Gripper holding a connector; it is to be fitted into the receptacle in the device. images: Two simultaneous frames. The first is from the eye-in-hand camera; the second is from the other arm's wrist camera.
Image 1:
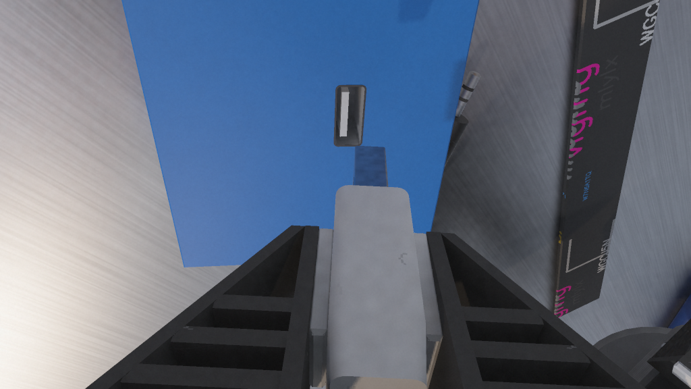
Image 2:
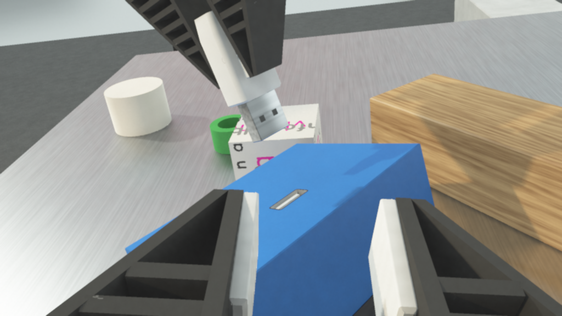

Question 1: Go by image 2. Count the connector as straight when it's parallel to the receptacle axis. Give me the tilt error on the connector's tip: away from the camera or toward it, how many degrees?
Toward the camera, 5.6°
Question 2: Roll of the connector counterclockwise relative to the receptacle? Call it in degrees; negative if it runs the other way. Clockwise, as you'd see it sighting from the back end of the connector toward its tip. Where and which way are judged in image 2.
0.0
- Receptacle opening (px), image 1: (349, 117)
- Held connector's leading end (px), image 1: (367, 178)
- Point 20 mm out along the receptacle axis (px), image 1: (363, 178)
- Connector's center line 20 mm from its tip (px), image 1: (369, 274)
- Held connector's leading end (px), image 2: (271, 134)
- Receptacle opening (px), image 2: (288, 199)
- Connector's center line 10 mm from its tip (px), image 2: (258, 102)
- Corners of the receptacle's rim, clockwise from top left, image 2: (269, 208), (296, 189), (307, 190), (280, 209)
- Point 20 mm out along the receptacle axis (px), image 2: (269, 139)
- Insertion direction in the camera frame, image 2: [0.29, 0.91, 0.30]
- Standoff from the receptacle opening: 21.4 mm
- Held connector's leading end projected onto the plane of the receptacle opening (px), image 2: (292, 197)
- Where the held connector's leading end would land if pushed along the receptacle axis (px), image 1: (351, 112)
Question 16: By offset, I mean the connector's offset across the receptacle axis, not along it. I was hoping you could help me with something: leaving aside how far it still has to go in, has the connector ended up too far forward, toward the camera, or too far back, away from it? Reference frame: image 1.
forward
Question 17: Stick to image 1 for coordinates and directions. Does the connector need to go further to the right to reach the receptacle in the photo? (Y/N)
N
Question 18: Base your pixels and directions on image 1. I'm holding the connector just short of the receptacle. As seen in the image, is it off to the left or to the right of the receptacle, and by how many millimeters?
To the right, 0.6 mm
